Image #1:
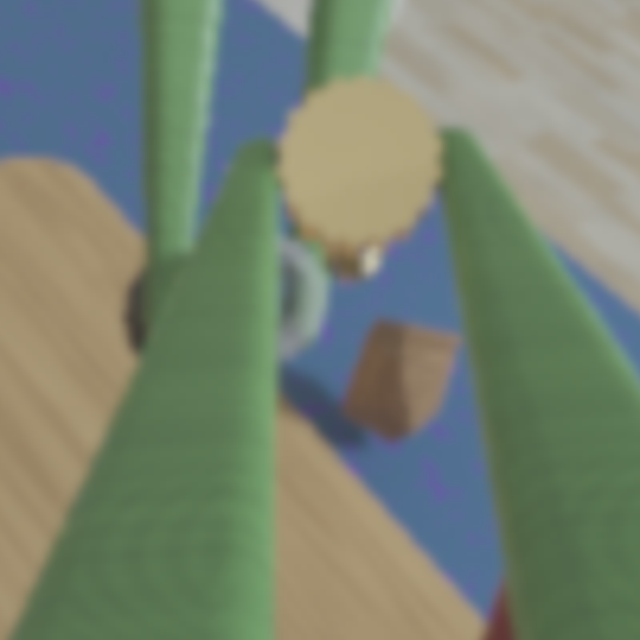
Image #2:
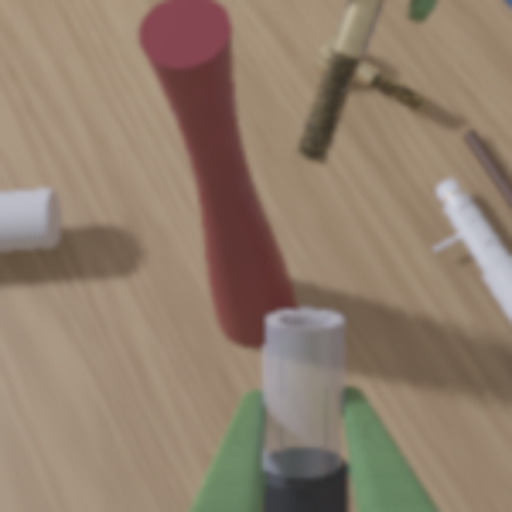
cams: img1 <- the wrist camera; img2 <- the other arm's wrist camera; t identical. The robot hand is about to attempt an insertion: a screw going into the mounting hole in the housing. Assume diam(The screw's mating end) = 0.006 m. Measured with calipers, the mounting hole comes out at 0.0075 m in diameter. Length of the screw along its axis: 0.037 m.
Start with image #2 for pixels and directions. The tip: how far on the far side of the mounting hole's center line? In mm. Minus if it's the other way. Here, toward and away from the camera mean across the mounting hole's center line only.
-3.1
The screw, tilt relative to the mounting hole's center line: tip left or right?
left
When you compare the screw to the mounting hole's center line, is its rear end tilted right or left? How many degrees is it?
right, 18.8°
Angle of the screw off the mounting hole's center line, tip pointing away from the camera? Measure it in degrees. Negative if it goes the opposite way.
6.7
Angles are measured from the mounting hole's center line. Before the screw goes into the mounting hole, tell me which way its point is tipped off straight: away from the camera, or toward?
Away
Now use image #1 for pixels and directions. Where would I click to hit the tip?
[350, 253]
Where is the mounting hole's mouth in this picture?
[270, 298]
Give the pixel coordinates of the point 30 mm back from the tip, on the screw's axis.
[358, 178]
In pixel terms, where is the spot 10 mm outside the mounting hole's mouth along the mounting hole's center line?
[297, 294]
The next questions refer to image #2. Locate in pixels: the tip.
[309, 158]
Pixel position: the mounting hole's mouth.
[304, 319]
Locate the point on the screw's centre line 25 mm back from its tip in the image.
[359, 18]
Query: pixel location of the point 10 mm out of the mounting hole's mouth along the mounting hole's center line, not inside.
[305, 259]
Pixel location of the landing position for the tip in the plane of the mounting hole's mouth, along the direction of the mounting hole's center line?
[306, 324]
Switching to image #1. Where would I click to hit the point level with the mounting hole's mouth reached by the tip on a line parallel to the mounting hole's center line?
[272, 268]
